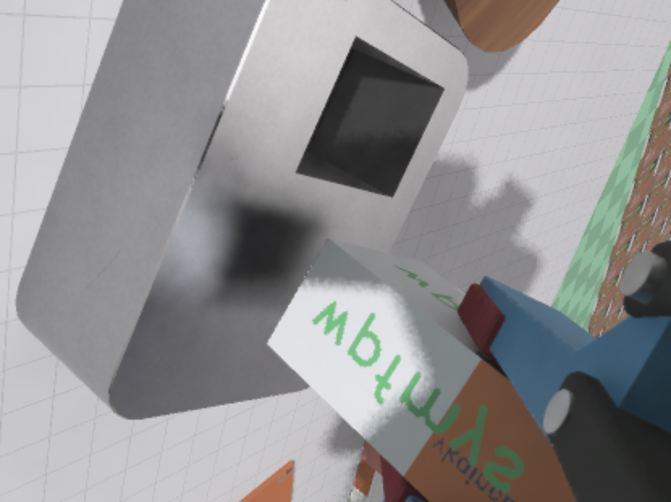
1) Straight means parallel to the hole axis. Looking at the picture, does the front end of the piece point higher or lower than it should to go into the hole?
higher
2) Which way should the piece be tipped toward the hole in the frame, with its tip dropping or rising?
dropping
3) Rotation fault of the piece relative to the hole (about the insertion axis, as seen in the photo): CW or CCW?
CW
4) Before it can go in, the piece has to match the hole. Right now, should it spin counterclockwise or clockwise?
counterclockwise
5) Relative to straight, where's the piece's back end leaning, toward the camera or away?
It's leaning toward the camera.
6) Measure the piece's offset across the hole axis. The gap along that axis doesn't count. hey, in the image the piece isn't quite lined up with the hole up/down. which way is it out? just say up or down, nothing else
down
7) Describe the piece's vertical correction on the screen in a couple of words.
Move it up
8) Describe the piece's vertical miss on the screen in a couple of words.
Too far down
